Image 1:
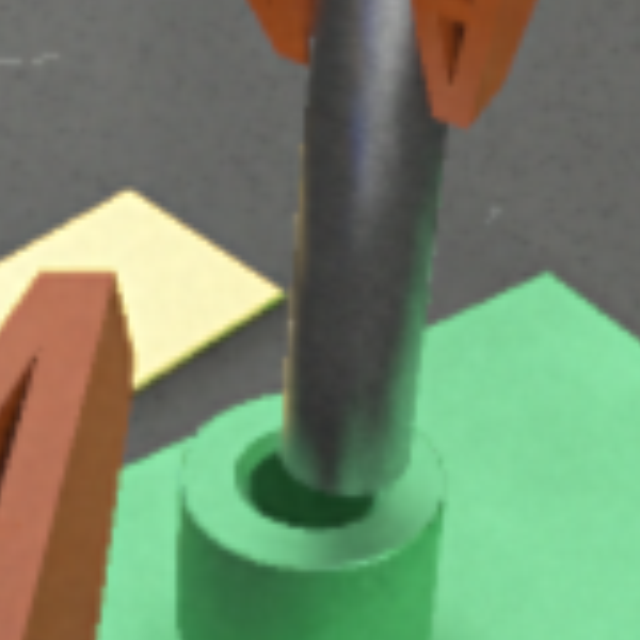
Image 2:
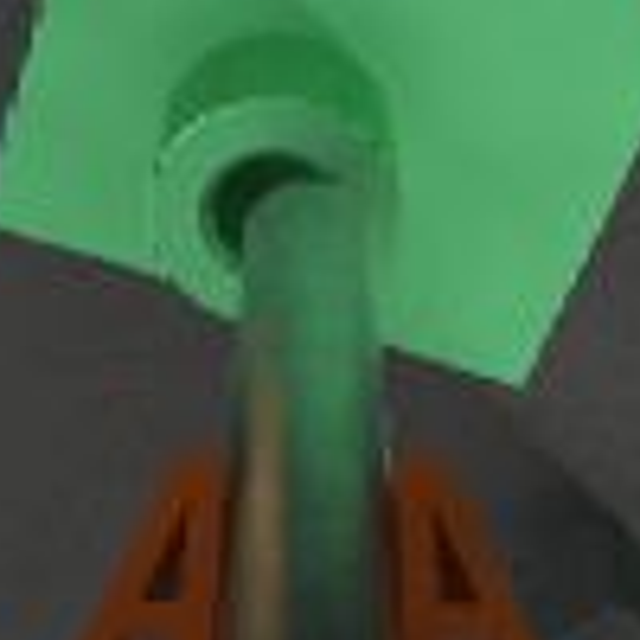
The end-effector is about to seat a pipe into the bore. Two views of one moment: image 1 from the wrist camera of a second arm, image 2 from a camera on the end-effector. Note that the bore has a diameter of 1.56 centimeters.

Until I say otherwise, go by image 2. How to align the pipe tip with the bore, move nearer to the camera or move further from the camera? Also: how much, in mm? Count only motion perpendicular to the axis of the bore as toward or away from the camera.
0.2 mm further
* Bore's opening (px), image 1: [313, 476]
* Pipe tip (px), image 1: [345, 452]
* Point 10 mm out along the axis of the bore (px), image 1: [317, 411]
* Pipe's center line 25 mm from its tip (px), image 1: [361, 281]
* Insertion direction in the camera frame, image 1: [-0.11, 0.80, 0.59]
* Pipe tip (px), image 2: [307, 238]
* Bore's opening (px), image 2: [274, 218]
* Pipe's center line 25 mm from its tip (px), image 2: [308, 344]
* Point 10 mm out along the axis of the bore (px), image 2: [272, 256]
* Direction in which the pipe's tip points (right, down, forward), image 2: [0.02, -0.56, 0.83]
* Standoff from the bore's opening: 5.7 mm
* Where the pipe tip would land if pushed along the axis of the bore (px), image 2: [307, 217]
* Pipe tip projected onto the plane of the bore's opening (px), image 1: [342, 488]
